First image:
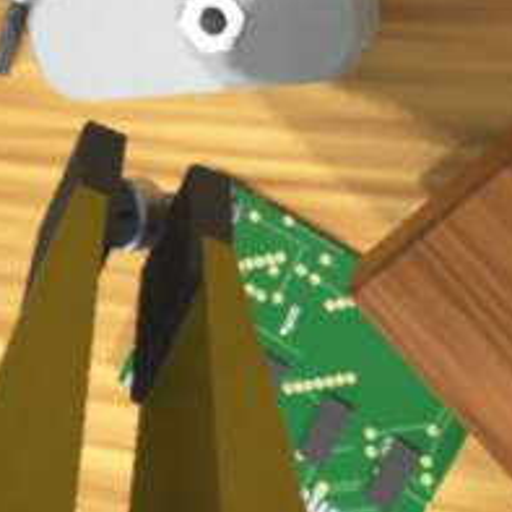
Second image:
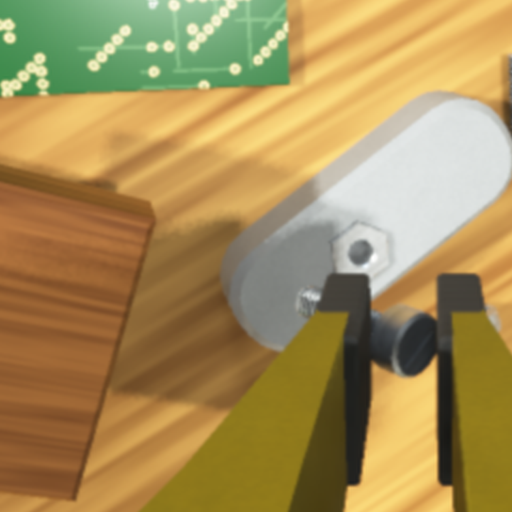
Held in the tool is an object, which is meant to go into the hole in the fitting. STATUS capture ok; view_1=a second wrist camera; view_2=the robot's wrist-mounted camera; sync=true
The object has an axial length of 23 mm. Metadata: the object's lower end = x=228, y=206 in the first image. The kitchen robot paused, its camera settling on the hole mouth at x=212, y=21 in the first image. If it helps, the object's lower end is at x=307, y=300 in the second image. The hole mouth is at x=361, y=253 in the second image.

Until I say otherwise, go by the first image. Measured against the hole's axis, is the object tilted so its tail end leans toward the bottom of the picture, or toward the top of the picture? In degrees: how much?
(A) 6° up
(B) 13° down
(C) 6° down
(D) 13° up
D
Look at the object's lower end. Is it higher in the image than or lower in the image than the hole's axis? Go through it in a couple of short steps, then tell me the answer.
Tip at x=228, y=206, hole at x=212, y=21
Gap along the axis ≈ 43.7 mm
Pushed straight in, it lands at x=296, y=115
Its miss has a component of 84.5 px toward the bottom of the picture
Scale that way ≈ 5.41 px/mm
Offset = 84.5 / 5.41 = 15.6 mm
Answer: lower
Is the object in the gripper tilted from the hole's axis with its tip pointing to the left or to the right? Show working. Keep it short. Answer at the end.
Tip at x=228, y=206
20 mm back along its center line: x=132, y=213
If it were straight, that would be at x=185, y=263
The difference has a component of 59.6 px to the left
At about 7.23 px/mm, that's 59.6 / 7.23 = 8.2 mm
Its tail end leans asin(8.2 / 20) = 24° that way, so its tip points to the right
Answer: right
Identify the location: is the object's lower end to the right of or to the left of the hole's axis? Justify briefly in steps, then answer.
Tip at x=228, y=206, hole at x=212, y=21
Gap along the axis ≈ 43.7 mm
Pushed straight in, it lands at x=296, y=115
Its miss has a component of 85.7 px to the right
Scale that way ≈ 5.36 px/mm
Offset = 85.7 / 5.36 = 16.0 mm
Answer: right
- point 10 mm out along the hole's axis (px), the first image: x=195, y=34
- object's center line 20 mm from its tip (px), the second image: x=402, y=340
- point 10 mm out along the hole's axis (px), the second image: x=376, y=268
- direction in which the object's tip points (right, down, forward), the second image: [-0.74, -0.24, 0.63]
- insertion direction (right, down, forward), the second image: [-0.34, -0.29, 0.90]
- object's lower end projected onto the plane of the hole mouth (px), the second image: x=255, y=225
